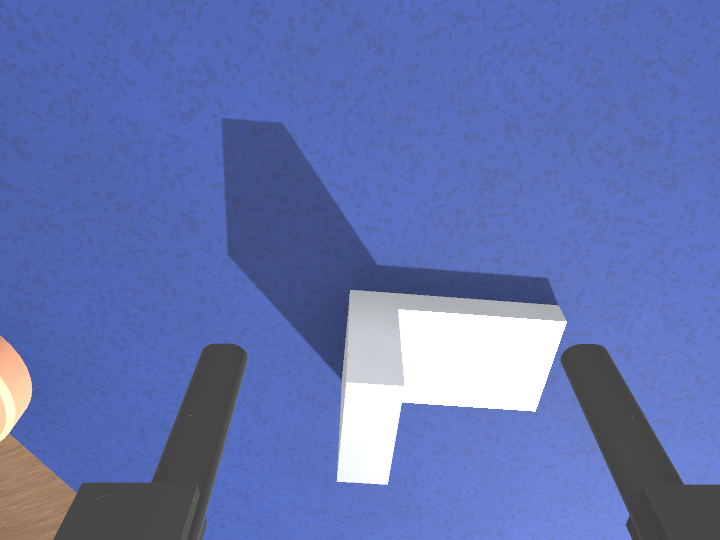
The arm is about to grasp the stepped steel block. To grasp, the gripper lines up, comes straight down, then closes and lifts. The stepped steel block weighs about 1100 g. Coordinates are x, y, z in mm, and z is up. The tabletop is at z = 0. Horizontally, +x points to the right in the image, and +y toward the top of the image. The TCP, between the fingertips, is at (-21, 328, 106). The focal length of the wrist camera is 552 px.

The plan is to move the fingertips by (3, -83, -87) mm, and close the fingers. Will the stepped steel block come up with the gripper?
Yes
